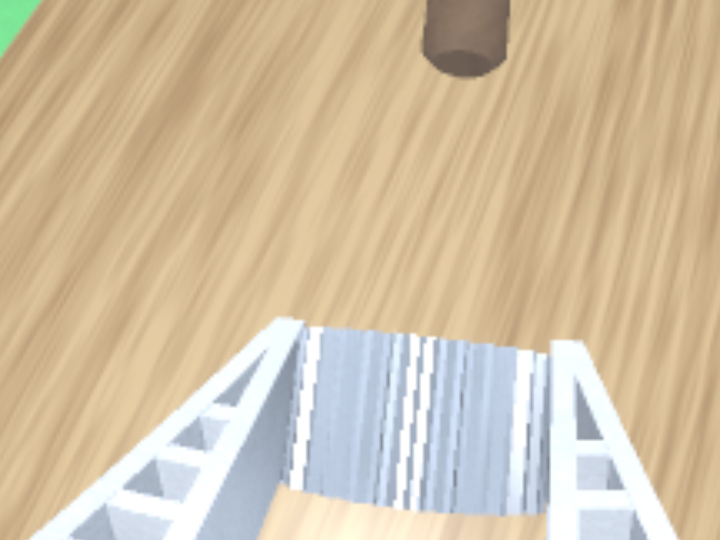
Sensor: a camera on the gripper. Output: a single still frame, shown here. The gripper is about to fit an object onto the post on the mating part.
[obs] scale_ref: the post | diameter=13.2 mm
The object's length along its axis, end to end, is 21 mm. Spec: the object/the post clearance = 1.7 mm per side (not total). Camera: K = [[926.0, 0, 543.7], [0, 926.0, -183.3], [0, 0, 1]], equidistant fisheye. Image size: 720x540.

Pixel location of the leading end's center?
[427, 348]
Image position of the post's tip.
[462, 64]
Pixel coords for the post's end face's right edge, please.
[492, 67]
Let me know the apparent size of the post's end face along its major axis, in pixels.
60
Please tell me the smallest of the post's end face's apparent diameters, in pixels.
27
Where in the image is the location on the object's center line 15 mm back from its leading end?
[416, 455]
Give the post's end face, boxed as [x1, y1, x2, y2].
[433, 50, 492, 78]
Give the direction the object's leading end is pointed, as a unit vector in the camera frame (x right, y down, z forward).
[0.06, -0.78, 0.62]
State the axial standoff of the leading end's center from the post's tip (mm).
44
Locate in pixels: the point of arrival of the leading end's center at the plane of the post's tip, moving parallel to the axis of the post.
[453, 63]
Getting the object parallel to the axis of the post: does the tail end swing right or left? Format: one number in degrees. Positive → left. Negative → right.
-1
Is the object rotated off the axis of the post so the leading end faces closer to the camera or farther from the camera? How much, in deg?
4° closer
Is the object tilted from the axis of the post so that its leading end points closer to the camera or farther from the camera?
Closer
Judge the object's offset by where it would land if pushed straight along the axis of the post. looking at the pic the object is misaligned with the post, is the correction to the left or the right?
to the right
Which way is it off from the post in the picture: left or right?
Left
